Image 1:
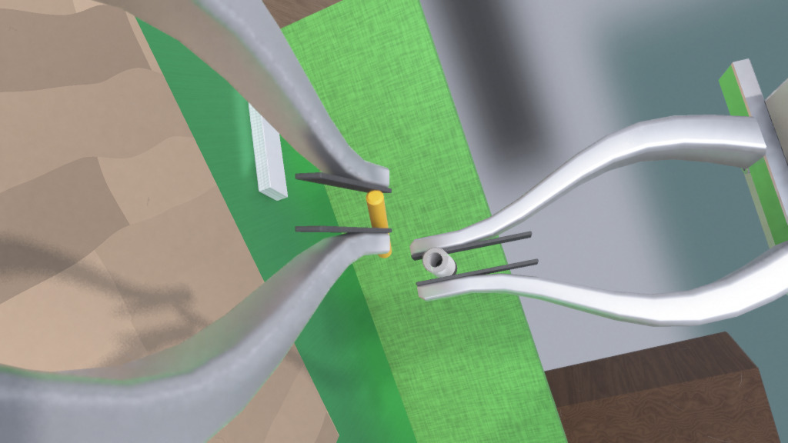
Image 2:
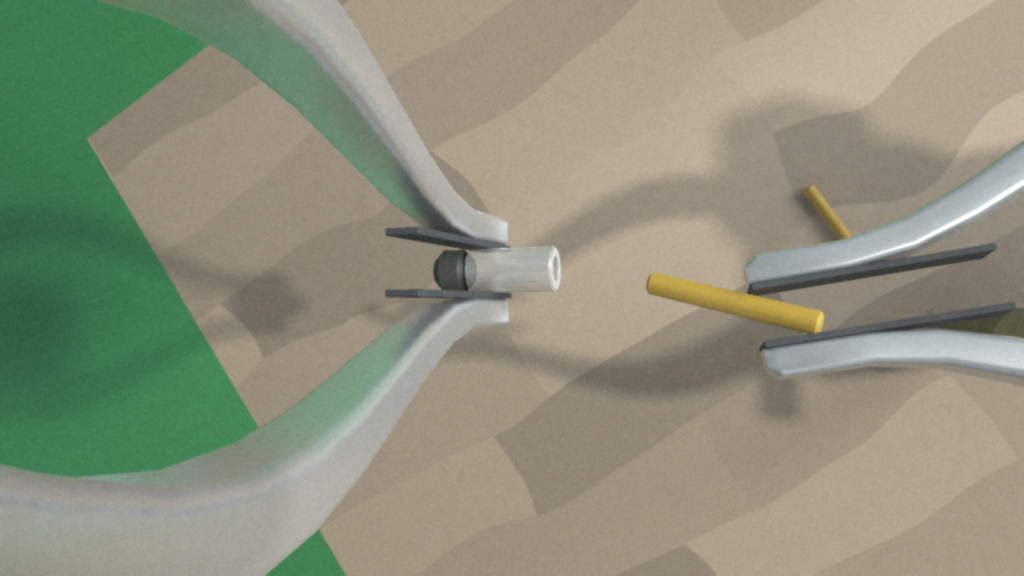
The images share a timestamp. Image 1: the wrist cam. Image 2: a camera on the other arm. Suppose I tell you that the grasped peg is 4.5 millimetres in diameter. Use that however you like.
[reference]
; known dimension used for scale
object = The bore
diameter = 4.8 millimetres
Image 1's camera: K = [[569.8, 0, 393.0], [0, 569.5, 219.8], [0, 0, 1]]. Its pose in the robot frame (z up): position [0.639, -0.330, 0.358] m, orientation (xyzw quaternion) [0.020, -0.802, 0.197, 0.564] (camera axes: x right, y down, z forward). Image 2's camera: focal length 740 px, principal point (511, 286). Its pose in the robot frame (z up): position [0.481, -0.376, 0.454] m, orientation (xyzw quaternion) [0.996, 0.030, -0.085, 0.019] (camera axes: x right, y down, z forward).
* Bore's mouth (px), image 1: (435, 259)
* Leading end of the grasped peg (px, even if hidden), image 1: (384, 252)
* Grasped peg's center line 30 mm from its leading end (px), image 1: (375, 201)
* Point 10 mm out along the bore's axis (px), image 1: (429, 255)
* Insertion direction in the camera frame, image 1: [0.24, 0.21, 0.95]
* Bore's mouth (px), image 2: (556, 268)
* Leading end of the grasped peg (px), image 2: (649, 282)
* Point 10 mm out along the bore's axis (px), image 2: (608, 267)
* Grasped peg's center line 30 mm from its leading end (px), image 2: (805, 320)
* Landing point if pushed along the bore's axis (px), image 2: (569, 284)
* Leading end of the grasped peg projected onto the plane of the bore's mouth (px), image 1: (396, 259)

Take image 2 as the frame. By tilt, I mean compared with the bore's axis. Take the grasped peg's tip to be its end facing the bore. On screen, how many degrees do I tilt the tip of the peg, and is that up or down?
14°, down

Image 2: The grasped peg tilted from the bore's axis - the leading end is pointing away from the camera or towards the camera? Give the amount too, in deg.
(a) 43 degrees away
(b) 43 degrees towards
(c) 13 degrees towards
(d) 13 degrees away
d

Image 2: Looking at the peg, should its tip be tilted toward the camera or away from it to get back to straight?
toward

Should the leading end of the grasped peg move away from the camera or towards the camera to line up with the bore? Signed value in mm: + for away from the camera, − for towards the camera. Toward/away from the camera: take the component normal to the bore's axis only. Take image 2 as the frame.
-12

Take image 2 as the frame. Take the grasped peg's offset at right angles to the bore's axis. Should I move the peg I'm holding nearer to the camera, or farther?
I should move it nearer.

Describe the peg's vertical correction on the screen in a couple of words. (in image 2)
Move it up

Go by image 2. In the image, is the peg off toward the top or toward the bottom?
Bottom

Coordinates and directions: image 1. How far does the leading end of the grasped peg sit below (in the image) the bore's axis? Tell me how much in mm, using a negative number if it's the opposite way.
0

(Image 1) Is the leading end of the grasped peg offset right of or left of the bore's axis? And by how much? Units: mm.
Left, 13 mm

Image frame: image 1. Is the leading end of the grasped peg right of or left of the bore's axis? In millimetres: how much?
Left, 13 mm

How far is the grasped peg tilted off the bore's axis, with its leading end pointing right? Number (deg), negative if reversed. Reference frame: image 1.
-10

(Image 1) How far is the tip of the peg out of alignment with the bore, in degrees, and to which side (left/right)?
10 degrees, left

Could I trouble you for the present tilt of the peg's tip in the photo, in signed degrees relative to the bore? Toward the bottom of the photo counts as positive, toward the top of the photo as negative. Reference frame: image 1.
+17°

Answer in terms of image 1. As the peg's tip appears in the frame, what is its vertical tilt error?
Tip tilted down
